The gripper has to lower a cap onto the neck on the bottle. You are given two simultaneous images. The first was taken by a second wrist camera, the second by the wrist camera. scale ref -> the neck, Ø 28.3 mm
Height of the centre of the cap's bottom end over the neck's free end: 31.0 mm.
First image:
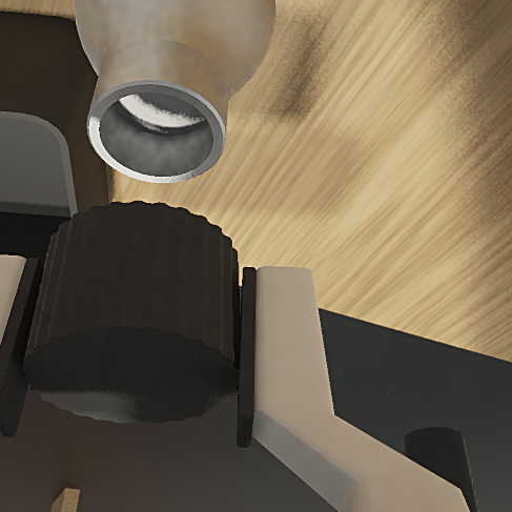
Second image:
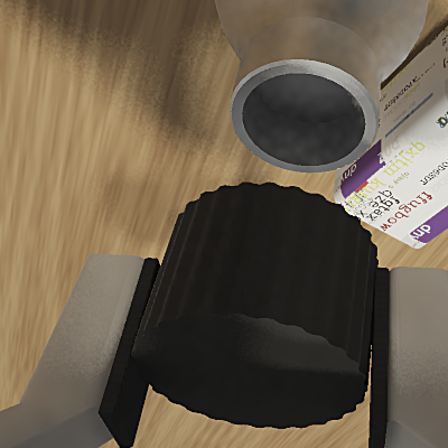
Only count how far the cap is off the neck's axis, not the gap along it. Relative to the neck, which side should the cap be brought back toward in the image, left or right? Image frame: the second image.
Right

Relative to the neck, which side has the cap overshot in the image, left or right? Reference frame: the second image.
Left

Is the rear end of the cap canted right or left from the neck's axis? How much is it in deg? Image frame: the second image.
2° left

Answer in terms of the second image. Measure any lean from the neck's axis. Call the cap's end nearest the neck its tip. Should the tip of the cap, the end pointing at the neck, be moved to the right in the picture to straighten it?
No
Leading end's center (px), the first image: (144, 262)
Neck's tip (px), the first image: (156, 137)
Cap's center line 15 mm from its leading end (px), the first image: (137, 340)
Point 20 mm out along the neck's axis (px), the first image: (144, 212)
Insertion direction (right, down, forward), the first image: [0.04, -0.75, 0.66]
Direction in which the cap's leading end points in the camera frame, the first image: [-0.01, -0.76, 0.65]
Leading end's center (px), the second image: (276, 252)
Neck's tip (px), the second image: (303, 122)
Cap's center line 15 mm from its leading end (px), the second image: (259, 334)
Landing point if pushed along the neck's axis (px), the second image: (296, 121)
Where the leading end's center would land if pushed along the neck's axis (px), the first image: (163, 138)
